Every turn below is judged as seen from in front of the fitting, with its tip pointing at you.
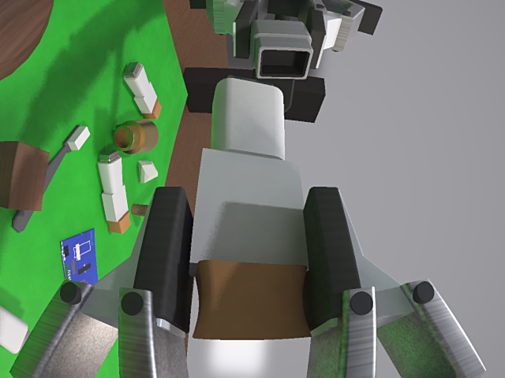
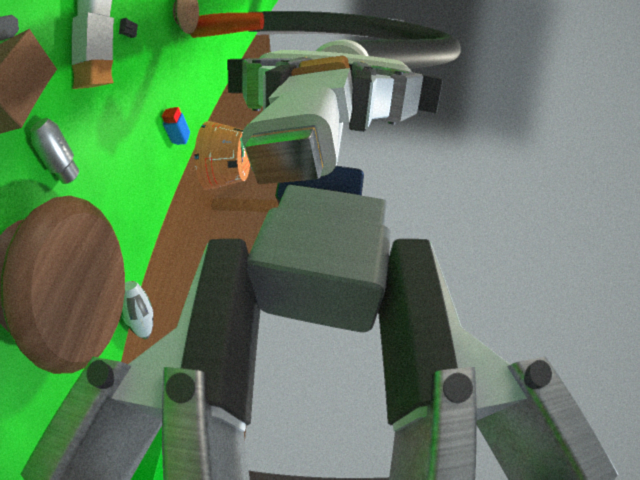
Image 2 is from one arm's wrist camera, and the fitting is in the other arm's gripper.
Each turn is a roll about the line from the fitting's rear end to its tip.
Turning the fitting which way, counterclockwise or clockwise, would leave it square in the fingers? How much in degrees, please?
clockwise, 13°

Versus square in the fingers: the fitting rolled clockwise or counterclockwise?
counterclockwise
